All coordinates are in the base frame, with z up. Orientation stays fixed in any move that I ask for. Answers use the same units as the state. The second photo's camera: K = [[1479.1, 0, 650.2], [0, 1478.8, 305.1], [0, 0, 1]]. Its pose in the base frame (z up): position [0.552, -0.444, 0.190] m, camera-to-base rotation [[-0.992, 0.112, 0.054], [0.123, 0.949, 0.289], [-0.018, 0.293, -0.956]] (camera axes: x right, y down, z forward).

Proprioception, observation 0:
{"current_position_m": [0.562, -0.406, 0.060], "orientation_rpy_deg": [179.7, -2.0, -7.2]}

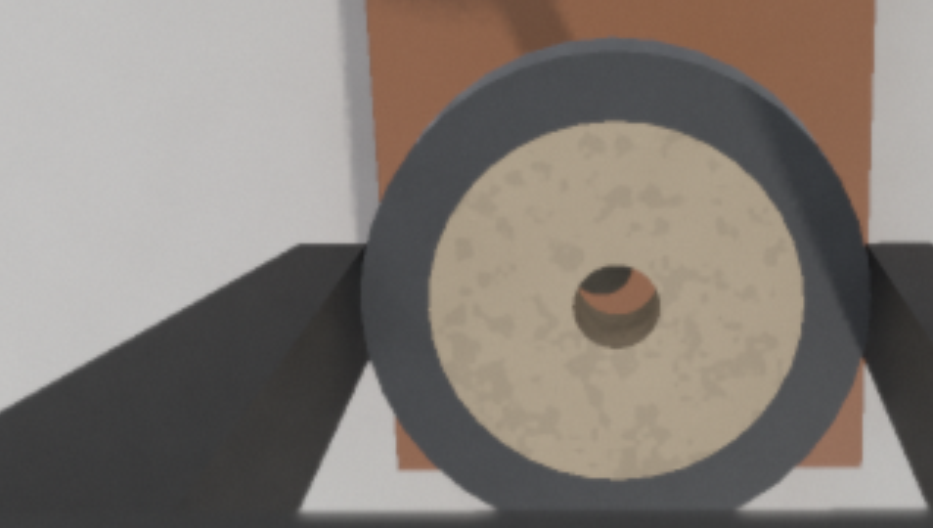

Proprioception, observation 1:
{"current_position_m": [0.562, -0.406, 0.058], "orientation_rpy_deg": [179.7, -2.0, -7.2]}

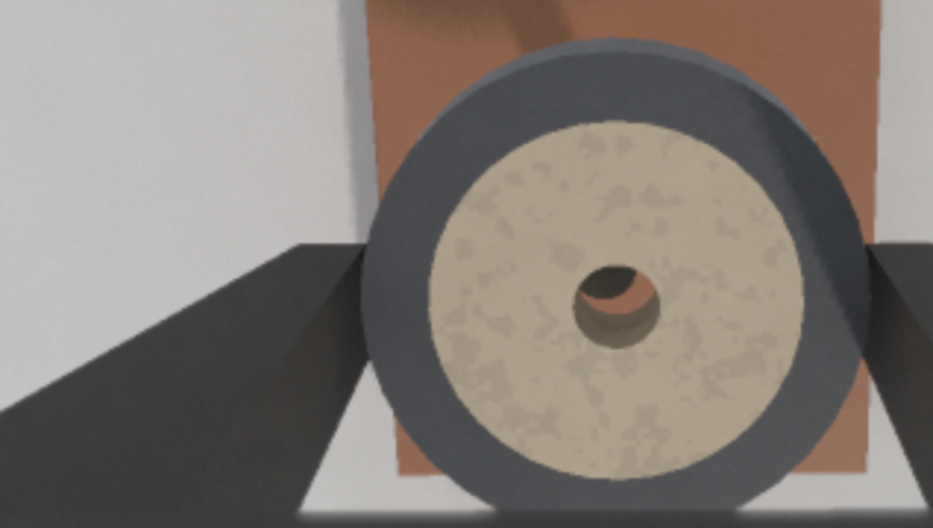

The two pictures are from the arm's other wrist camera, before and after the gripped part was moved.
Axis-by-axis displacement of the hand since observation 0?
[0.000, 0.000, -0.002]

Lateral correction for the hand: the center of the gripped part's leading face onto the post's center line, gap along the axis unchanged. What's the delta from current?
[0.001, 0.000, 0.000]

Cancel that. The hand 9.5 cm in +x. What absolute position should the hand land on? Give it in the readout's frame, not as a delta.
[0.657, -0.406, 0.058]
